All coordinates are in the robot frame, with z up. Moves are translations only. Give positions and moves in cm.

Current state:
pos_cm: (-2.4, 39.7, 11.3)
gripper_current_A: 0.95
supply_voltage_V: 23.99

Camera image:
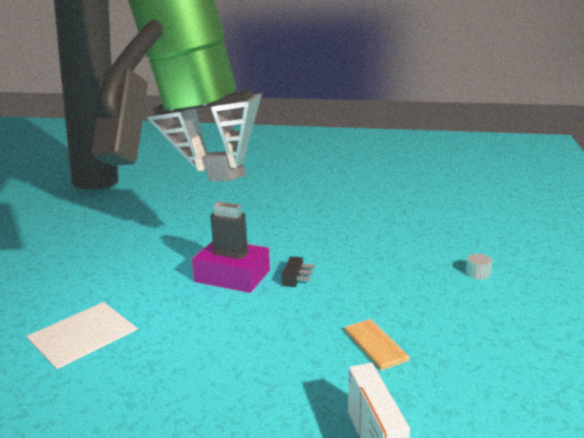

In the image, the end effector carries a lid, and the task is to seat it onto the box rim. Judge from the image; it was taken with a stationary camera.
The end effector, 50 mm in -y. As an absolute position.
(-2.4, 34.7, 11.3)
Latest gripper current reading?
0.95 A
